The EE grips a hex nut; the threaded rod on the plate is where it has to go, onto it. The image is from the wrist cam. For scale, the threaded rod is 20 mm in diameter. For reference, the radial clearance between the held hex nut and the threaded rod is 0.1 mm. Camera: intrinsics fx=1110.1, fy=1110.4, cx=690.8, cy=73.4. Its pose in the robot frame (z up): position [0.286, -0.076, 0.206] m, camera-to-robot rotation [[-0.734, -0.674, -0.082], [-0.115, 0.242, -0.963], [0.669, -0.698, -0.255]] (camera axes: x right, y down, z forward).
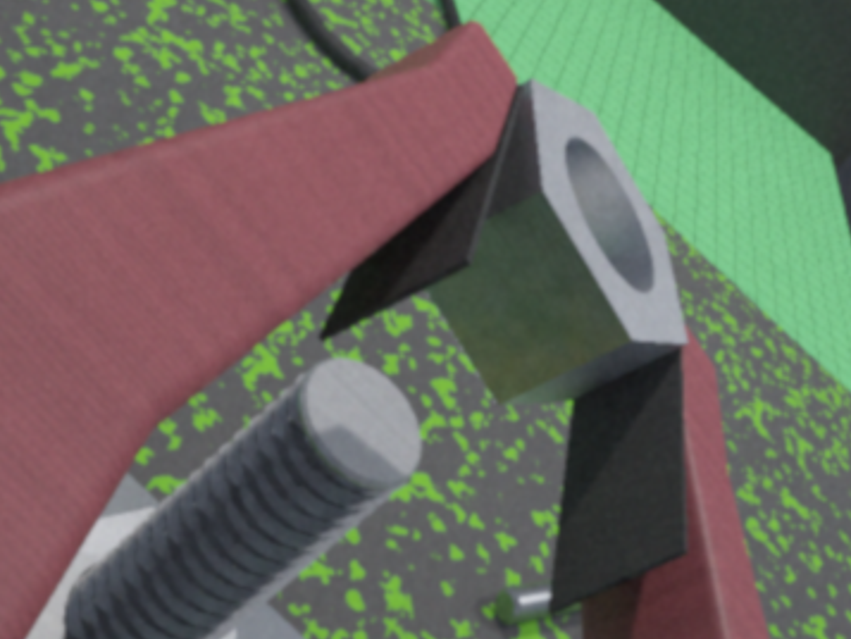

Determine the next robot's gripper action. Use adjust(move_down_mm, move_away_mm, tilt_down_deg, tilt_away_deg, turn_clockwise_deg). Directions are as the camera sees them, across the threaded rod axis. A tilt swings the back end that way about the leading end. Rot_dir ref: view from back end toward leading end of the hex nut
adjust(3.0, 4.5, -14, -5, 0)
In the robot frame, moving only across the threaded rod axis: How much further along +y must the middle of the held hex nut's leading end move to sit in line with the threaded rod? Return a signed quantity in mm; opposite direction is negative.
-4
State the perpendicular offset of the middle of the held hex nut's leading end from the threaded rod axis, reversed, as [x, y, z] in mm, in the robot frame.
[-3.6, -4.0, -0.3]
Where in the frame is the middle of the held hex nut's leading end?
x=489, y=276
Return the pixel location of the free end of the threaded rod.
x=365, y=418
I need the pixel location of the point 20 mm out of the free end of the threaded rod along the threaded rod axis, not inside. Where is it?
x=468, y=327
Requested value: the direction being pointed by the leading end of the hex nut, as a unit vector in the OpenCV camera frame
[-0.87, 0.46, 0.17]
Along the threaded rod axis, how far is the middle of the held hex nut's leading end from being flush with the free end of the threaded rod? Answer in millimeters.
29 mm
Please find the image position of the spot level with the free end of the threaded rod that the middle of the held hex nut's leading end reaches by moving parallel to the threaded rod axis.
x=332, y=415
